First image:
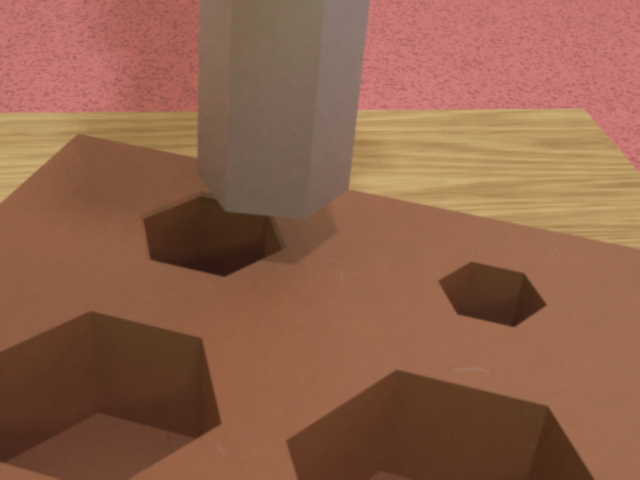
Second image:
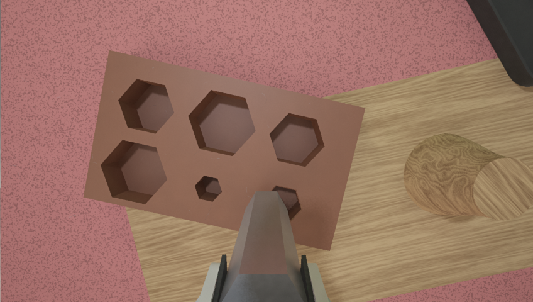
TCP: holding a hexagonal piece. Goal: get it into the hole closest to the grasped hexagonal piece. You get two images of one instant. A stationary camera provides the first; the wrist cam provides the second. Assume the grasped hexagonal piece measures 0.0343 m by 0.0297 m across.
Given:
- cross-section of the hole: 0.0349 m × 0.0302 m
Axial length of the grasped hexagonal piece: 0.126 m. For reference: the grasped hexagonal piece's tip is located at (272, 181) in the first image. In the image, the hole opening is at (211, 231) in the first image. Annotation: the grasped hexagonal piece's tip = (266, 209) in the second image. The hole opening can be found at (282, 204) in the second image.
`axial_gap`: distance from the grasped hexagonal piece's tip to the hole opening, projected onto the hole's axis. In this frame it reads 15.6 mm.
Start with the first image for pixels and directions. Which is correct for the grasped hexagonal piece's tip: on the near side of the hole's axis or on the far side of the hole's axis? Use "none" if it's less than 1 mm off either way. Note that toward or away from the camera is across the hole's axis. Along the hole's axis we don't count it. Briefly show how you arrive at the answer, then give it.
The first image: leading end at (272, 181), hole at (211, 231)
The second image: leading end at (266, 209), hole at (282, 204)
Let g be the gap along the axis, d the offset away from the first image's camera, and s the offset to the right in the first image
s ≈ 13.7 mm
In the first image it looks 11.5 mm out along the axis: 0.83 g + 0.55 d - 0.02 s = 11.5
In the second image it looks 0.7 mm out along the axis: 0.27 g + 0.96 d - 0.09 s = 0.7
Solving: g = 15.8 mm, d = -2.4 mm
Answer: near side
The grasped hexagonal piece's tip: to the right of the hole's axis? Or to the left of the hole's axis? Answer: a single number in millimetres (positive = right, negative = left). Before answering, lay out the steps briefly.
Leading end at (272, 181), hole at (211, 231)
Gap along the axis ≈ 15.6 mm
Pushed straight in, it lands at (269, 238)
Its miss has a component of 58.4 px right
Scale that way ≈ 4.28 px/mm
Offset = 58.4 / 4.28 = 13.6 mm
Answer: +13.6
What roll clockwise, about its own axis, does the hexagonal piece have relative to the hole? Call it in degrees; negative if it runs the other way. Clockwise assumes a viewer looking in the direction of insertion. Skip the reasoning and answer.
-12
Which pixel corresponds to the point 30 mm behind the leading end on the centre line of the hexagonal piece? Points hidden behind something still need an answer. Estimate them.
(280, 55)
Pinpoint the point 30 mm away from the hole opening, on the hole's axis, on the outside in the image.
(213, 116)
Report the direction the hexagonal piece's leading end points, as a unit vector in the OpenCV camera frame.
[-0.08, 0.83, 0.55]
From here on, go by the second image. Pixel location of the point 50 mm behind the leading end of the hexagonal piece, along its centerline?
(265, 232)
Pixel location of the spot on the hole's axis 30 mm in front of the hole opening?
(284, 215)
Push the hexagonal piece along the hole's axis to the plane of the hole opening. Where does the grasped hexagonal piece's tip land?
(266, 203)
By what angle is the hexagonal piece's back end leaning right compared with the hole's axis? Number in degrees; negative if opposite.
0
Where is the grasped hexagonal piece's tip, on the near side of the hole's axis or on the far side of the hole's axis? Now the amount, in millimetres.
near side, 2.3 mm
